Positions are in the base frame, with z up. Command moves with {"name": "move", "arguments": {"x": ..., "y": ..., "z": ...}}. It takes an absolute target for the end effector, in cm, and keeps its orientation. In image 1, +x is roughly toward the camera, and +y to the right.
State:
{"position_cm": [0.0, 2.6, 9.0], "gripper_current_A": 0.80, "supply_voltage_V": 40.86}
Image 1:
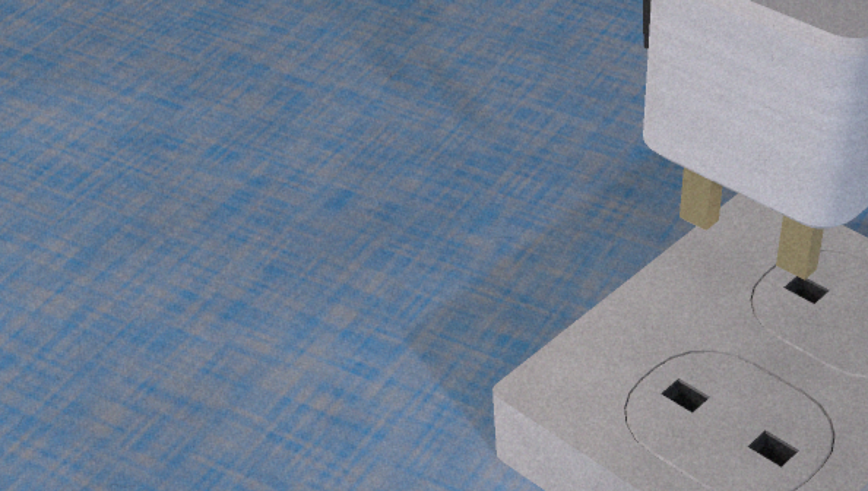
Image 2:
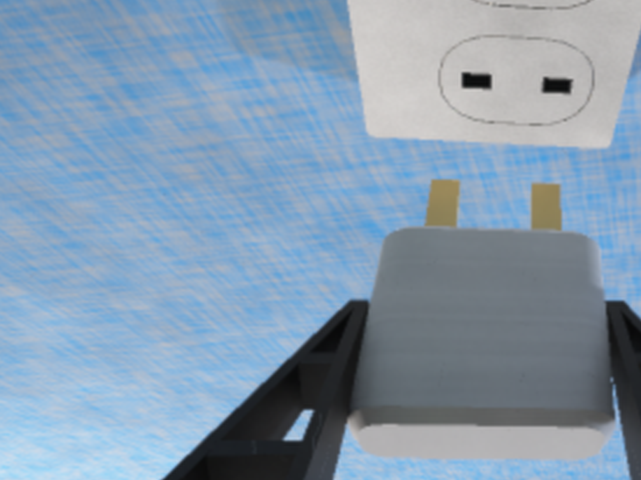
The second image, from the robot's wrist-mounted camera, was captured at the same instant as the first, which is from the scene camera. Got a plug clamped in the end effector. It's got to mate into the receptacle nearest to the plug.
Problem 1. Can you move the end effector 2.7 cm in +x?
{"name": "move", "arguments": {"x": 2.7, "y": 2.6, "z": 9.0}}
